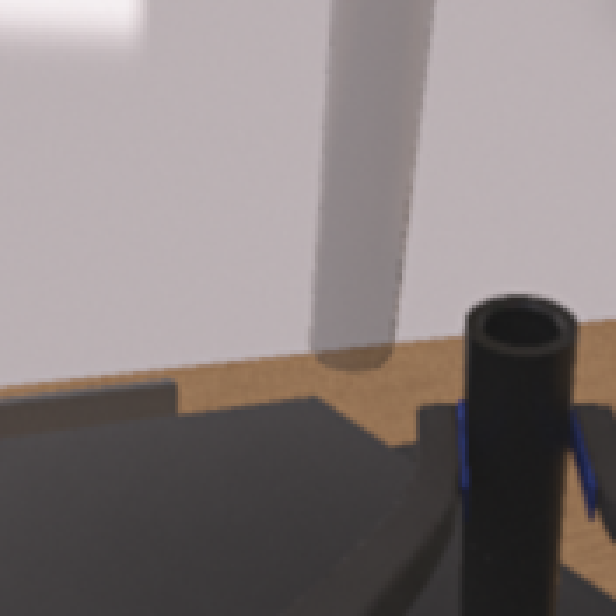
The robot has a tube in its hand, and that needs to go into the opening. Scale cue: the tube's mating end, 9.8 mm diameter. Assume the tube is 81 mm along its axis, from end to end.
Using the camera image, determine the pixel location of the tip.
(351, 348)
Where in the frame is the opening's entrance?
(521, 322)
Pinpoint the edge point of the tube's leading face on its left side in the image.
(313, 344)
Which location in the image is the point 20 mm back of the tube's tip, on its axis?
(365, 197)
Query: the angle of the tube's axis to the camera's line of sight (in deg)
53
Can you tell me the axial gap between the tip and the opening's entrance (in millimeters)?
8.2
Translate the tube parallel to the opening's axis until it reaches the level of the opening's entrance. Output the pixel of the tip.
(354, 405)
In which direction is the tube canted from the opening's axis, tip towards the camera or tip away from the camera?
away
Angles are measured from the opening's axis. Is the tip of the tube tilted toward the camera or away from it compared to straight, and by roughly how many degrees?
Away from the camera, 3°
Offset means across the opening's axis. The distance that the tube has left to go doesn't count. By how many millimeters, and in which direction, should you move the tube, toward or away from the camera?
18.8 mm away from the camera
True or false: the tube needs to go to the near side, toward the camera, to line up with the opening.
False
